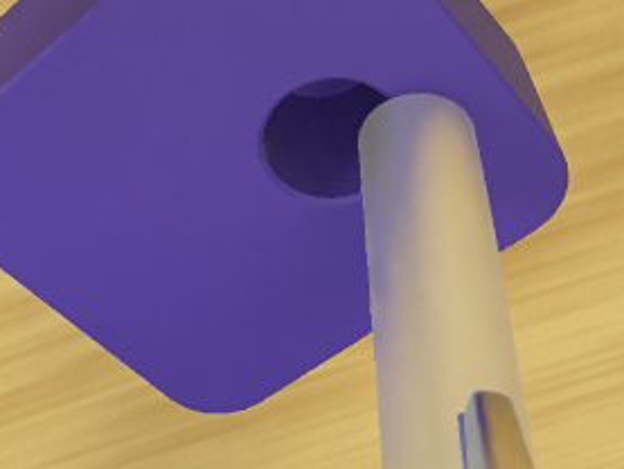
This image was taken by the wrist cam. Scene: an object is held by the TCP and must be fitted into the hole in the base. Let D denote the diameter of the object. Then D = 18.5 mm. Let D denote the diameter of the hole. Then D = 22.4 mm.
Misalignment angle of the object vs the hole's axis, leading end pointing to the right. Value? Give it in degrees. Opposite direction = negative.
4
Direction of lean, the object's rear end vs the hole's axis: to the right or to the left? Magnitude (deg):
4° left
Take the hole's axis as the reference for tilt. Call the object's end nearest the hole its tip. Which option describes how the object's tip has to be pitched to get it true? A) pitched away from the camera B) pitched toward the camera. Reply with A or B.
A
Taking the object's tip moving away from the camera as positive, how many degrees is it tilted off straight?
-4°
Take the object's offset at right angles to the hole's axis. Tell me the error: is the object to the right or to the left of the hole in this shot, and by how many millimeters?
To the right, 12.8 millimeters
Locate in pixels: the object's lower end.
(417, 141)
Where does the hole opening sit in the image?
(334, 143)
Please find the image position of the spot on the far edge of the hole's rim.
(347, 199)
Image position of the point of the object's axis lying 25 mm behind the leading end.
(431, 246)
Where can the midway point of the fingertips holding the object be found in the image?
(451, 467)
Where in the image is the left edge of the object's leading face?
(359, 150)
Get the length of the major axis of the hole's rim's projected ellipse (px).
142
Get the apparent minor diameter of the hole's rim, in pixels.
118
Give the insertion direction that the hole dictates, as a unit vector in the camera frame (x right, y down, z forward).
[-0.05, -0.75, 0.67]
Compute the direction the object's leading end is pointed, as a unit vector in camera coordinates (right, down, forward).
[0.00, -0.80, 0.60]
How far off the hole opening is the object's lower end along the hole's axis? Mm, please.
1.0 mm
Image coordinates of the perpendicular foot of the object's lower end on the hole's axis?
(334, 146)
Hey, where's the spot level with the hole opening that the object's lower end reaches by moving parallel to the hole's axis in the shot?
(416, 137)
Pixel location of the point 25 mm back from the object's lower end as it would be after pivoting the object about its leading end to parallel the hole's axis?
(440, 235)
